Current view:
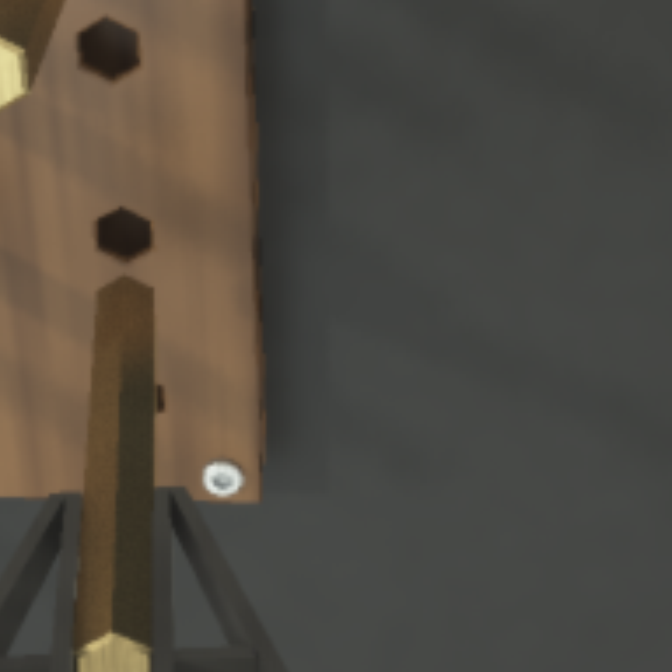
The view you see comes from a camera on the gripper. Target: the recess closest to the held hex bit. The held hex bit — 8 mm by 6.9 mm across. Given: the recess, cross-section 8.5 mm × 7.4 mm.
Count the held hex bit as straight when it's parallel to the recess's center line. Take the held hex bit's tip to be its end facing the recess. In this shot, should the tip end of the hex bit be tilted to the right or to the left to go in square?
It should be tilted to the right.

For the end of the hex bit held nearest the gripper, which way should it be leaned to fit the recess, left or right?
left

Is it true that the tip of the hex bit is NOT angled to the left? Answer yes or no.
no

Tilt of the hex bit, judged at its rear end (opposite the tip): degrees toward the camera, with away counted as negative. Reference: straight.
8°

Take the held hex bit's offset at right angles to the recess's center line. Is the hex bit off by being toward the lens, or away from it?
Toward the lens, 1.3 mm.

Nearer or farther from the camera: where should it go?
farther

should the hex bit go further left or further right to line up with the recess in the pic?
further left
